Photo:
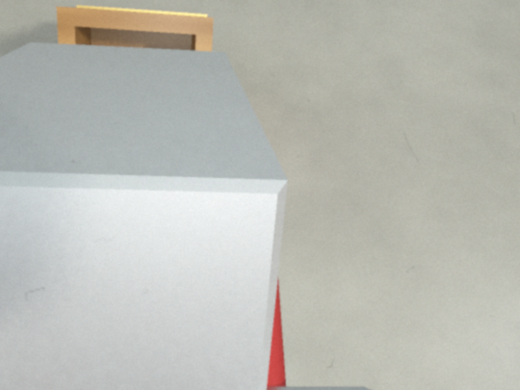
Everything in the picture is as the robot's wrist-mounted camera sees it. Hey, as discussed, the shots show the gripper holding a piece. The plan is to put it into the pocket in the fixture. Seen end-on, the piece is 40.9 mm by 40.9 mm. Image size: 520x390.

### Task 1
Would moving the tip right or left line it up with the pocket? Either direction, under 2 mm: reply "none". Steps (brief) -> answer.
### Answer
Tip at x=131, y=141, pocket at x=136, y=92
Gap along the axis ≈ 91.3 mm
Pushed straight in, it lands at x=146, y=91
Its miss has a component of 10.5 px right
Scale that way ≈ 2.72 px/mm
Offset = 10.5 / 2.72 = 3.9 mm
Answer: Left
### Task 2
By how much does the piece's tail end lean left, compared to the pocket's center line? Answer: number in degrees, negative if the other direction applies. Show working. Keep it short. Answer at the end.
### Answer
Tip at x=131, y=141
50 mm back along its center line: x=106, y=225
If it were straight, that would be at x=112, y=206
The difference has a component of 7.4 px left
At about 6.62 px/mm, that's 7.4 / 6.62 = 1.1 mm
Its tail end leans asin(1.1 / 50) = 1° that way, so its tip points right
Answer: 1
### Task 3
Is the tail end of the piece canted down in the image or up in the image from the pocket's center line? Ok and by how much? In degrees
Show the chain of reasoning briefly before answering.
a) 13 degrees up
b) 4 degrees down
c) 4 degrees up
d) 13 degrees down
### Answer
Tip at x=131, y=141
50 mm back along its center line: x=106, y=225
If it were straight, that would be at x=112, y=206
The difference has a component of 19.4 px down in the image
At about 6.23 px/mm, that's 19.4 / 6.23 = 3.1 mm
Its tail end leans asin(3.1 / 50) = 4° that way, so its tip points up in the image
Answer: b
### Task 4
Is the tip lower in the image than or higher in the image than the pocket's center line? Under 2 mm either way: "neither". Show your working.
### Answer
Tip at x=131, y=141, pocket at x=136, y=92
Gap along the axis ≈ 91.3 mm
Pushed straight in, it lands at x=146, y=91
Its miss has a component of 0.3 px up in the image
Scale that way ≈ 2.8 px/mm
Offset = 0.3 / 2.8 = 0.1 mm
Answer: neither
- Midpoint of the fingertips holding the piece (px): x=109, y=210
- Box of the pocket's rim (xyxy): [74, 26, 196, 152]
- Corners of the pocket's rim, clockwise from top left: x=74, y=26, x=196, y=34, x=191, y=152, x=79, y=147
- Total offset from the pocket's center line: 3.8 mm
